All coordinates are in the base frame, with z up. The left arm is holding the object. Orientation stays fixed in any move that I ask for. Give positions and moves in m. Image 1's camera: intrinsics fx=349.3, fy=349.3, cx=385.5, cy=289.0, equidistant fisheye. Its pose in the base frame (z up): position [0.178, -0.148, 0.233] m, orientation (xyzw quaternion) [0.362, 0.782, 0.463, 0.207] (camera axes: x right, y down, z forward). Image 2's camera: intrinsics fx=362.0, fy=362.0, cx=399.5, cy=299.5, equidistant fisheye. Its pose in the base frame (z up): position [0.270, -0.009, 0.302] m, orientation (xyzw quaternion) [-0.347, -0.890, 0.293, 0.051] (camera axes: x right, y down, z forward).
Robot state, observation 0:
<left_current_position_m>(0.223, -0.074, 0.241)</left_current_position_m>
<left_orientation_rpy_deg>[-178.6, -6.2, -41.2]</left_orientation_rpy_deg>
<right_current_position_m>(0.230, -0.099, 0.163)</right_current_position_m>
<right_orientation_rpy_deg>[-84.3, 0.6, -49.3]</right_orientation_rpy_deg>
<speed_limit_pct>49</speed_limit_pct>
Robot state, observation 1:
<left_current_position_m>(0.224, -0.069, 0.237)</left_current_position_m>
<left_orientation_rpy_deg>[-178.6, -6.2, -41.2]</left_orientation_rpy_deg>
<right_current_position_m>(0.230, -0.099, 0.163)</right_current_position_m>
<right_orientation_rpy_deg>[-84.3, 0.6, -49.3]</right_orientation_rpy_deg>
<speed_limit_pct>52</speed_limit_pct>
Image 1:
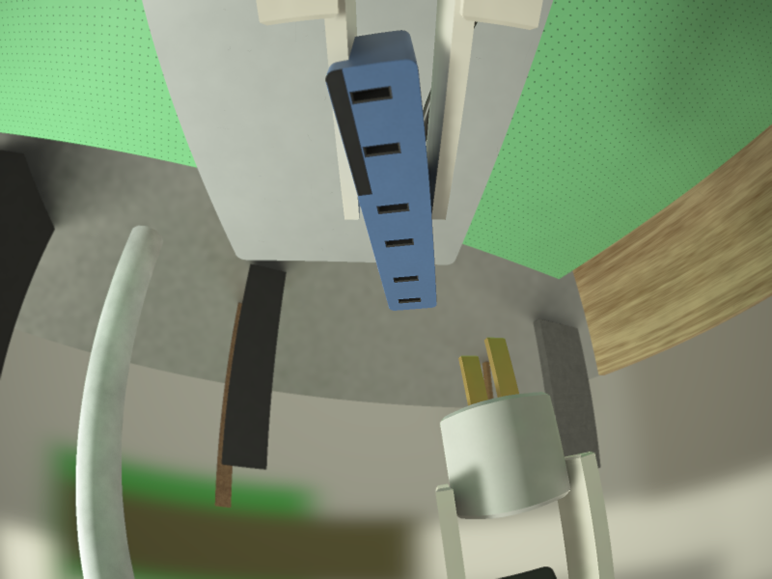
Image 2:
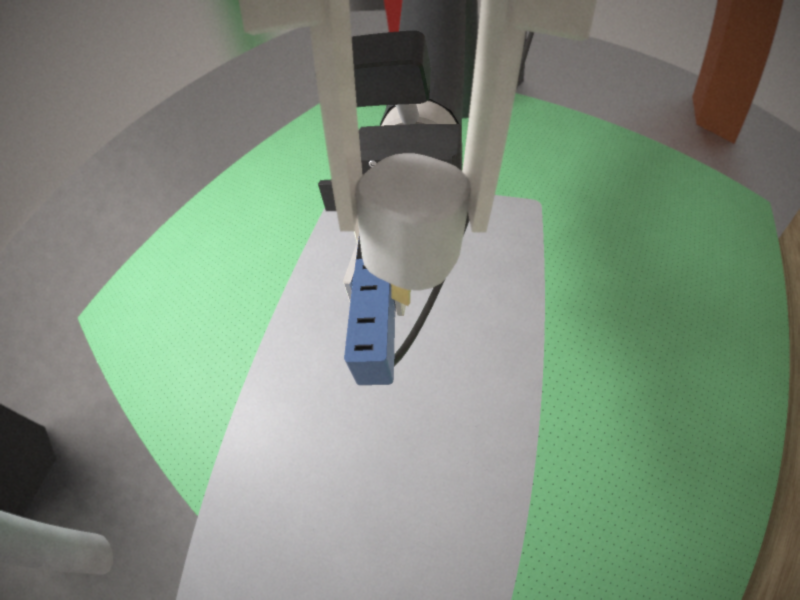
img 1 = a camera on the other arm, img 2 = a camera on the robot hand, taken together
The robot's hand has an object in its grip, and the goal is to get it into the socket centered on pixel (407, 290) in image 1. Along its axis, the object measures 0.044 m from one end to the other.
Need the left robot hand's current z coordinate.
0.237 m
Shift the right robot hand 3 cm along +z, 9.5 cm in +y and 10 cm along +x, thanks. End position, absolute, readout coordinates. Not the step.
(0.330, -0.004, 0.193)
